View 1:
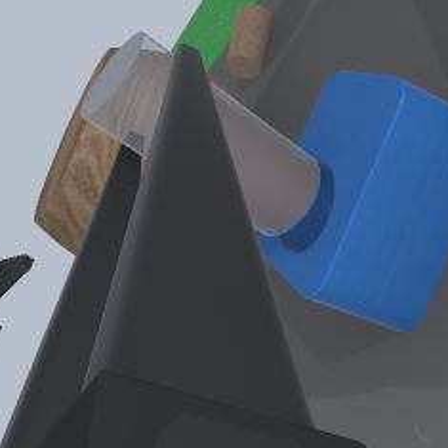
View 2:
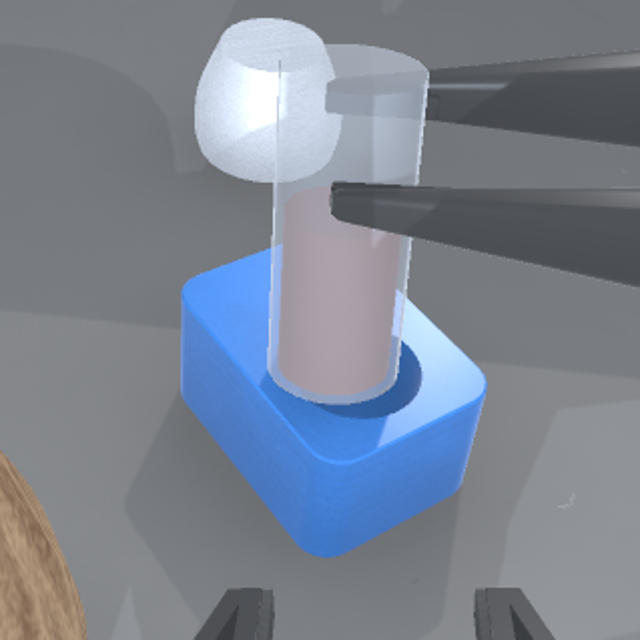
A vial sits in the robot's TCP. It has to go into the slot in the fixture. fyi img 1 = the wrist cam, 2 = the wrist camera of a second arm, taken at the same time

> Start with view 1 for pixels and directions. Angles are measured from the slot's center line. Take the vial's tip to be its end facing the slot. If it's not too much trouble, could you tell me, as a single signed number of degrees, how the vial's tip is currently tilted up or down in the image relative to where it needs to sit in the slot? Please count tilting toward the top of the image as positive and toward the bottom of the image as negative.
-10°
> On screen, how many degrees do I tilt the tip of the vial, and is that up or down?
10°, up
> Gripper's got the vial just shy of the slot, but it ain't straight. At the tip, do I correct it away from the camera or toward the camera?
Toward
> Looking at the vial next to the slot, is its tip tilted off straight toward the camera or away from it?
Its tip is tilted off away from the camera.
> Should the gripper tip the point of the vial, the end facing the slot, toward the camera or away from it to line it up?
Toward the camera
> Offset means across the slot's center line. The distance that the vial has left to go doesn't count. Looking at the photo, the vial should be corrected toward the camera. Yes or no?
Yes
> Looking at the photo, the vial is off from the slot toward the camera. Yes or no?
No
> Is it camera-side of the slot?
No.
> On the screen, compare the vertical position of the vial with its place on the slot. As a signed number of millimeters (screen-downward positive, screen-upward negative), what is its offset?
-1 mm
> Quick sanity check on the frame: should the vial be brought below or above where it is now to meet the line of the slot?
Below
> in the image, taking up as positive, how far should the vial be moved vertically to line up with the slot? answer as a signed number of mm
-1 mm
